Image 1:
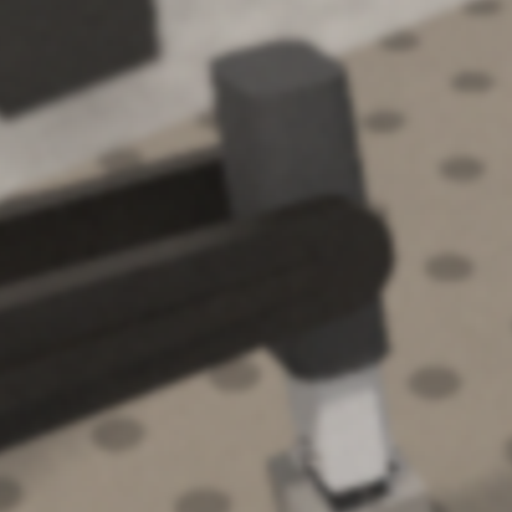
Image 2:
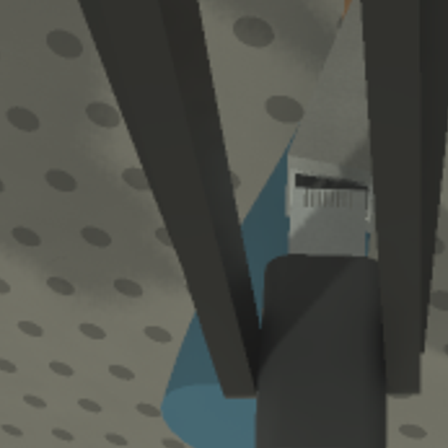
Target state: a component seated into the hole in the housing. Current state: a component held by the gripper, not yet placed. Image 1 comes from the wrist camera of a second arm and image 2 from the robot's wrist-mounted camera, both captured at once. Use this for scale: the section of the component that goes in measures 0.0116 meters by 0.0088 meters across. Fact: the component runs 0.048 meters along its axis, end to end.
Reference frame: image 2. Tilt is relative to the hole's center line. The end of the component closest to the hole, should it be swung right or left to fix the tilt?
It should be swung right.
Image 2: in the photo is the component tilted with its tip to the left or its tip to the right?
left
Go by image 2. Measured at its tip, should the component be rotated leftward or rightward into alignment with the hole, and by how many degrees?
Rightward, 13°
